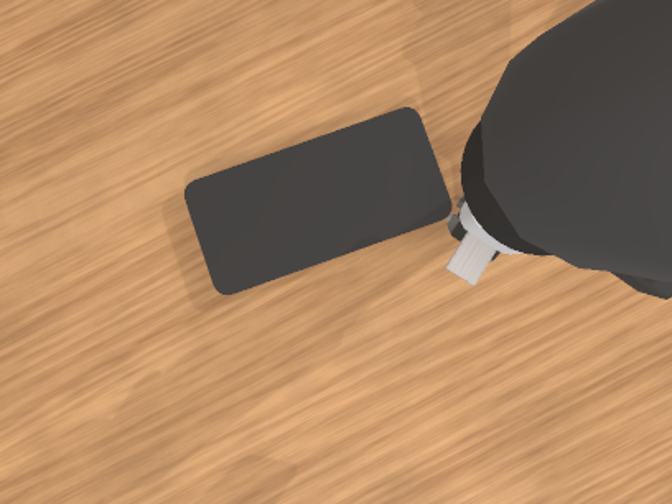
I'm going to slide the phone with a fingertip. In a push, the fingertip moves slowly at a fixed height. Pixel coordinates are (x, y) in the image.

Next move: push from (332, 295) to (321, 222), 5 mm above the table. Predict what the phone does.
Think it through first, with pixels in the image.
In the image, it goes mostly up.
The center of mass is at (318, 200).
The push's line passes through the center of mass.
Pushing up, through the center of mass, slides it with almost no turn.
Answer: It slides along with almost no turn.
